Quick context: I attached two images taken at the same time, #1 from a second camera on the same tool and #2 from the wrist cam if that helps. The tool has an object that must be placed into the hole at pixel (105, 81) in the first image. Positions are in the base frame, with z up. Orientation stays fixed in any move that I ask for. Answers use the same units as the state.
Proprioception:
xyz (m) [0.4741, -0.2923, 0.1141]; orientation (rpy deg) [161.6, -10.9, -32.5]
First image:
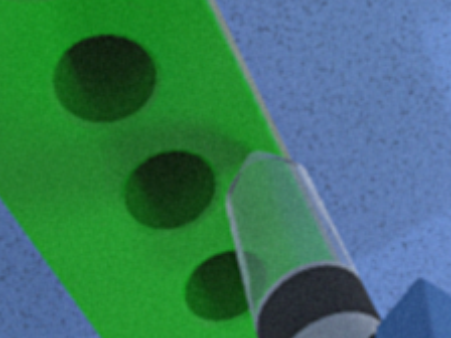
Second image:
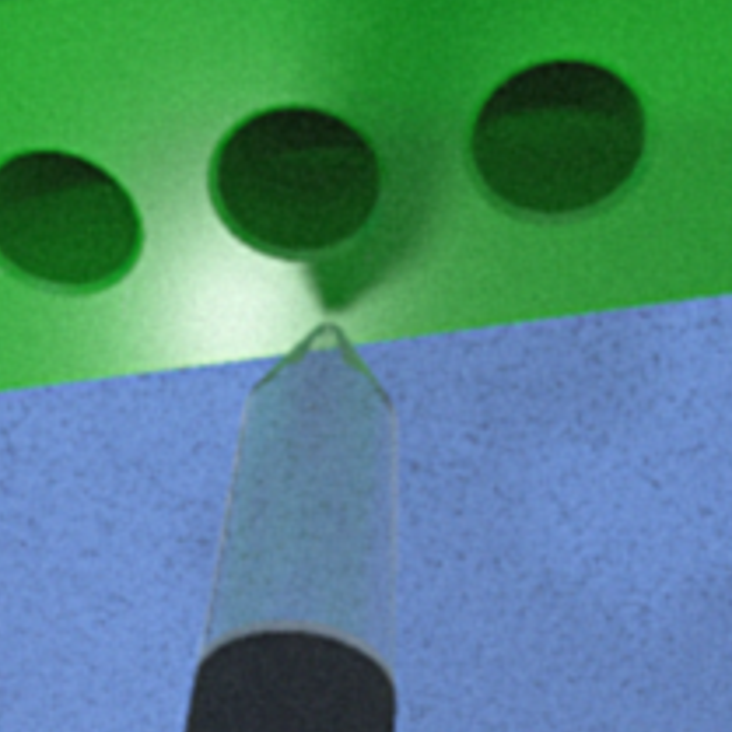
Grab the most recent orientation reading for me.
[161.6, -10.9, -32.5]
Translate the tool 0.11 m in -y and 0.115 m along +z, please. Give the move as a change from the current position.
[0.0000, -0.1100, 0.1150]
